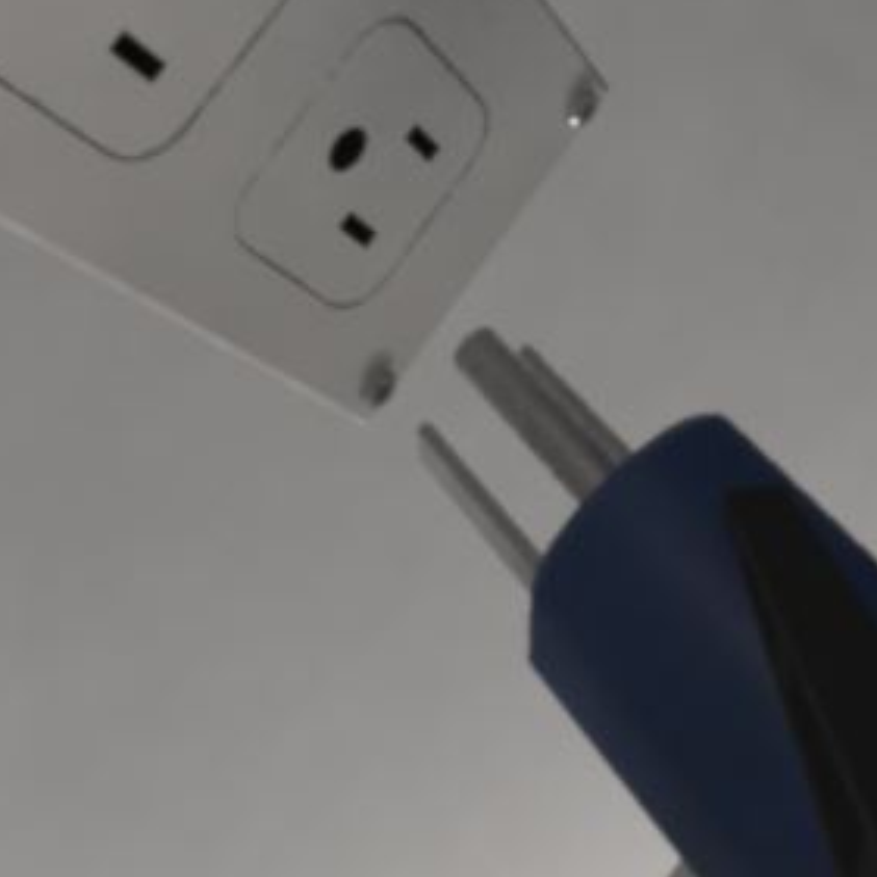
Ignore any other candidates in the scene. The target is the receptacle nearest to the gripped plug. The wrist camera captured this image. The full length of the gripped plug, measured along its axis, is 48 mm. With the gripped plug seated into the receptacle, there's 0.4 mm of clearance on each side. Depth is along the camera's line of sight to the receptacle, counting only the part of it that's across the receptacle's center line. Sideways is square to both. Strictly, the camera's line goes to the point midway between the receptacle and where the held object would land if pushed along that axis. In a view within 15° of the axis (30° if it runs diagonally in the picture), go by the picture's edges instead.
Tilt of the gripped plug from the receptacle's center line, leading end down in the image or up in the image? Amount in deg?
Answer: Up, 8.1 deg
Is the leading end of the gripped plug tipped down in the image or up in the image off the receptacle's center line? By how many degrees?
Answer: Up, 8.1 deg
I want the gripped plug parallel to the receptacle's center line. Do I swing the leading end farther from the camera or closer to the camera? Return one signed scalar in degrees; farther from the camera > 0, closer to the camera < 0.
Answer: 5.7
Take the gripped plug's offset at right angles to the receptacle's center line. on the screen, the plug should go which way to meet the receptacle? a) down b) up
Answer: b
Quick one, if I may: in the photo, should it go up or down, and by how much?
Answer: Up, 10.2 mm
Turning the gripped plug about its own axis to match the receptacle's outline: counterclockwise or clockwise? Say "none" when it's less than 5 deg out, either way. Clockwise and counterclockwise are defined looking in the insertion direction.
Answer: Counterclockwise
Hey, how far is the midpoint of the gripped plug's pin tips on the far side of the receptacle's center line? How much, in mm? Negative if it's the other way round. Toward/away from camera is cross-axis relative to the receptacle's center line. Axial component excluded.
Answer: -4.6
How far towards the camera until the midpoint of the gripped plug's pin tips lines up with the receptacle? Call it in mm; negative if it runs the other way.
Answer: -4.6
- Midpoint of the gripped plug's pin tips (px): [470, 373]
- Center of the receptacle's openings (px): [371, 169]
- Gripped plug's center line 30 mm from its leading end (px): [731, 661]
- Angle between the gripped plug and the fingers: 32.1 deg
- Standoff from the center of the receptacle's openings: 25.9 mm
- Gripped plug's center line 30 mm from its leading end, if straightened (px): [757, 615]
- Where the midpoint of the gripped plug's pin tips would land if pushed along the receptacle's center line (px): [298, 228]
